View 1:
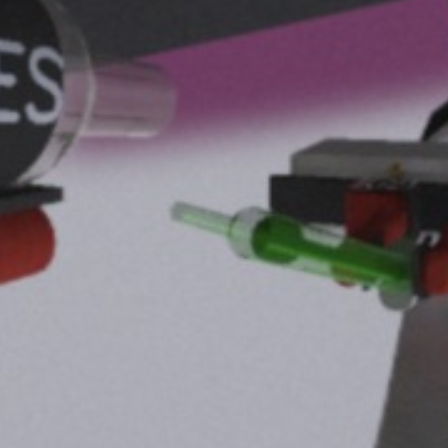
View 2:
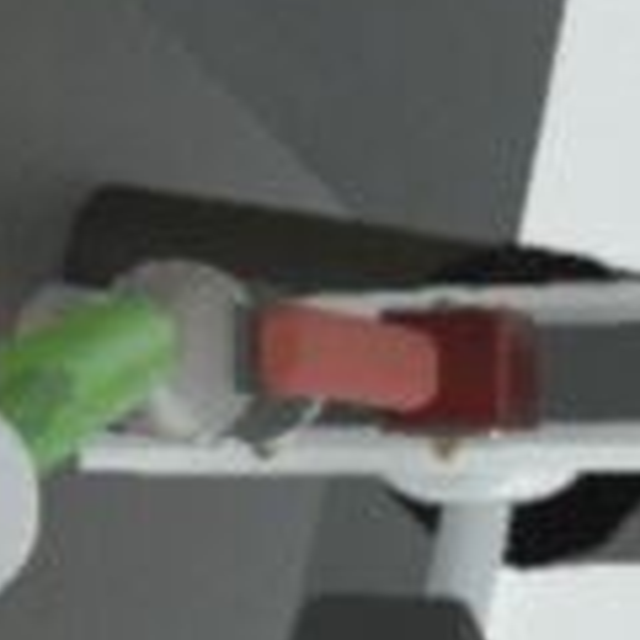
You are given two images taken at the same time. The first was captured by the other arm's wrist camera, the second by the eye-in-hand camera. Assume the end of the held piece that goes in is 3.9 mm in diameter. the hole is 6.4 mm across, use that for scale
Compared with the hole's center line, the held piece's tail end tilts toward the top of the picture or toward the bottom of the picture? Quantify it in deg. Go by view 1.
Down, 14.7°
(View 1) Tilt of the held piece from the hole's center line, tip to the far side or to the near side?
Far side
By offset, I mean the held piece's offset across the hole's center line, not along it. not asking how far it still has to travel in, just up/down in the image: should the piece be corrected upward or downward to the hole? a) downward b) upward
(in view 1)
b
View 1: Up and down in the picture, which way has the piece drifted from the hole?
Down
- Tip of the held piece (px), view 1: [177, 211]
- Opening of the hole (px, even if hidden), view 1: [145, 99]
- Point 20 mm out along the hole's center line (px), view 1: [205, 105]
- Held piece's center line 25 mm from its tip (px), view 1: [259, 235]
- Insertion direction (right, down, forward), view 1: [-0.55, -0.08, -0.83]
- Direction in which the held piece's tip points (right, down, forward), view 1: [-0.67, -0.32, -0.67]
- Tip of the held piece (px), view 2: [160, 326]
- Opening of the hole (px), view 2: [57, 332]
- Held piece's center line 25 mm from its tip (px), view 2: [115, 352]
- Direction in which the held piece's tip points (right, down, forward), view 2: [0.20, -0.19, 0.96]
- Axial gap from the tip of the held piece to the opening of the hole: 10.2 mm
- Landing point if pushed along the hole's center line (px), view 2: [196, 334]
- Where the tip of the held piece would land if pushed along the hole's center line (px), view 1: [144, 215]
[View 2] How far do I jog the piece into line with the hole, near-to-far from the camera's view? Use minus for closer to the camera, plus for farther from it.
+17.6 mm
